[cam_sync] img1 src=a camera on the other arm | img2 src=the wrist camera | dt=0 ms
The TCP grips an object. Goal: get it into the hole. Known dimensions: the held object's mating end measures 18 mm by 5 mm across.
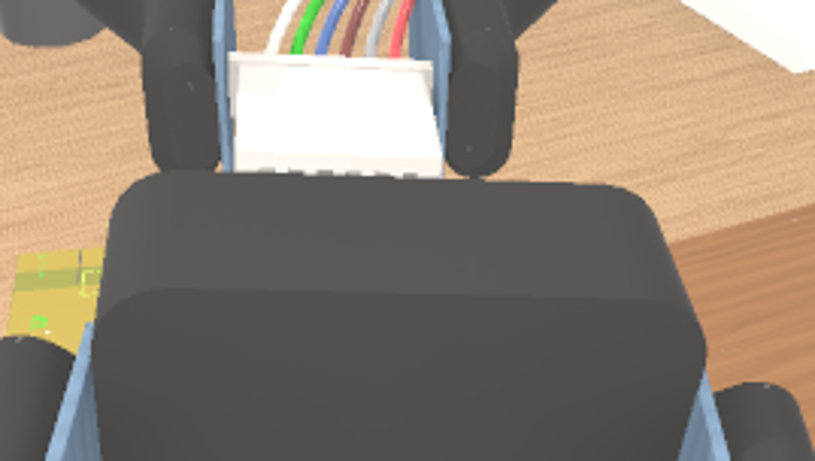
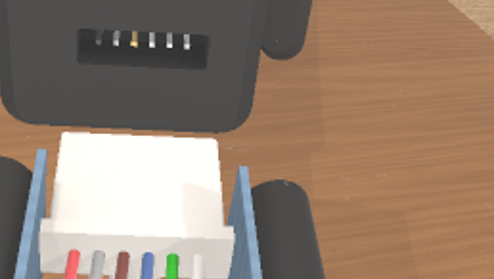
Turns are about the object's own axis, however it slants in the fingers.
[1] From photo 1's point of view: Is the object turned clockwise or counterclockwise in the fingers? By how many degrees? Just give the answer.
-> Clockwise, 3 degrees

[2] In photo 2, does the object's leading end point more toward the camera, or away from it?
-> Away

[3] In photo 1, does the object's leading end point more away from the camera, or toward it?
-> Toward
